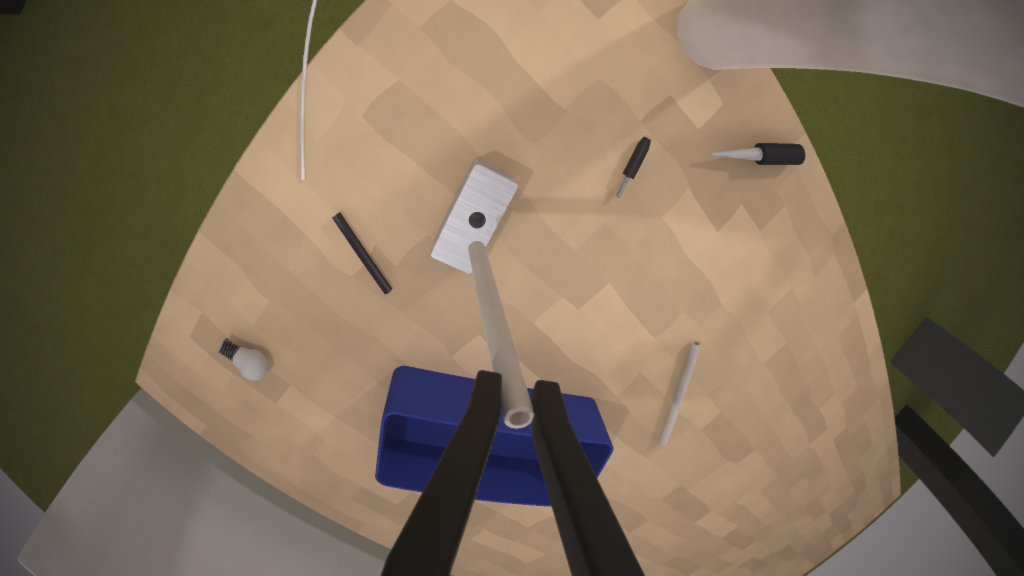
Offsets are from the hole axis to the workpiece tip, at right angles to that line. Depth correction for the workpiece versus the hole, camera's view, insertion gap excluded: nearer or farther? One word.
nearer
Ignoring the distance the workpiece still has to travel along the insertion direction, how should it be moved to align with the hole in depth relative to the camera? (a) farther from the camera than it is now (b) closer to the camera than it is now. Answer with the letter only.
b
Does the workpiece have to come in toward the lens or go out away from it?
in
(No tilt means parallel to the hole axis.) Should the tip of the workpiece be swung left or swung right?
It should be swung right.
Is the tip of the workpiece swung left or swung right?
It's swung left.
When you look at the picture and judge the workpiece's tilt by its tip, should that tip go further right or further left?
The tip should go further right.
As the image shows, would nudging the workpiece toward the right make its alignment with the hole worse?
No
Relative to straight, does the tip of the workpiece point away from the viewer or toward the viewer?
toward
